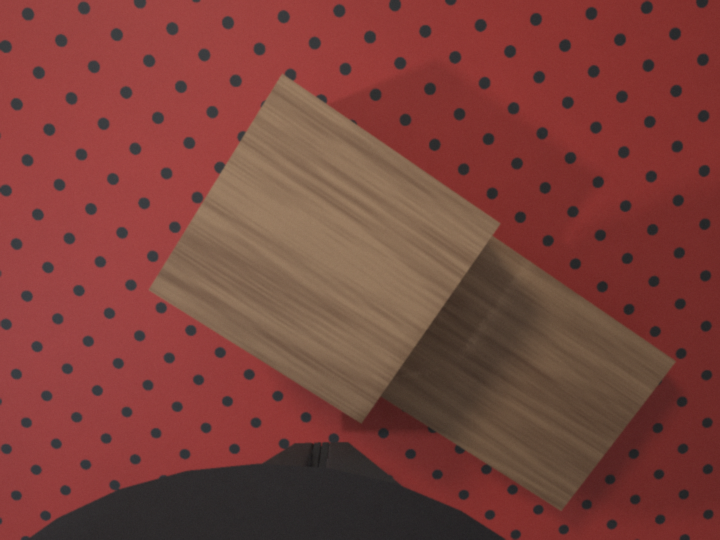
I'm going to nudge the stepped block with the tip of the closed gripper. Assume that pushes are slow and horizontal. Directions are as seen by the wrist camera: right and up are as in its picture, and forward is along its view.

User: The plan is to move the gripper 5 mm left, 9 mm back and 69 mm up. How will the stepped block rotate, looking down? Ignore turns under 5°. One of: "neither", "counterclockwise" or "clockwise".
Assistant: clockwise

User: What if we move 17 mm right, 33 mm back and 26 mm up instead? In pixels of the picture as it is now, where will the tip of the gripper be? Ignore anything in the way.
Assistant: (393, 387)

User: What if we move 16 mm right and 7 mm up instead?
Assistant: (379, 426)

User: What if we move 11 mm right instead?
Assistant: (360, 451)
